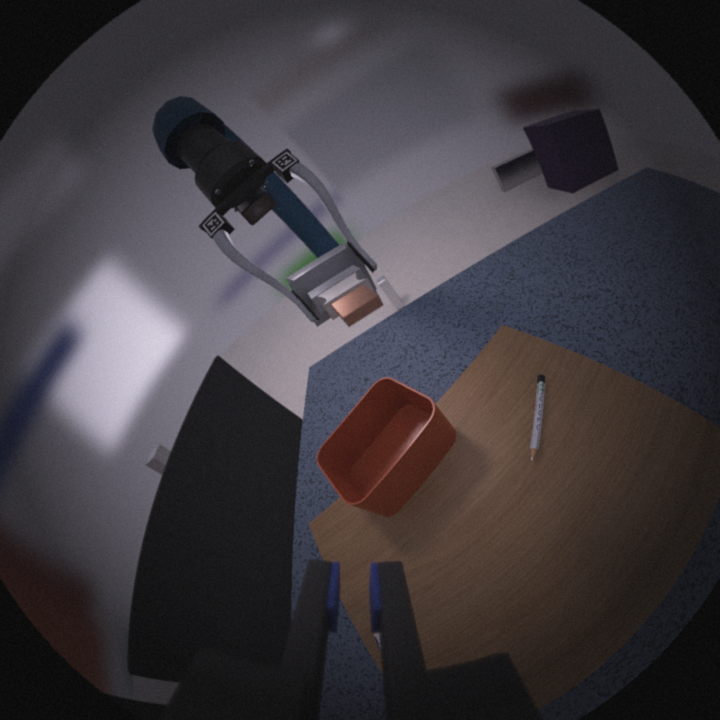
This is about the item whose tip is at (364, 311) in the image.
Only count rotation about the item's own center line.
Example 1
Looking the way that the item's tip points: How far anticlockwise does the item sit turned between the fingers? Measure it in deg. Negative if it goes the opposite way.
10

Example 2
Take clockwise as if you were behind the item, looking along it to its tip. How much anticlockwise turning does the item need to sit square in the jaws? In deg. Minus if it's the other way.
-10

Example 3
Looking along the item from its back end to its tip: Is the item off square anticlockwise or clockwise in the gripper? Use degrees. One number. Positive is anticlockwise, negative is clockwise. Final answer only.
10
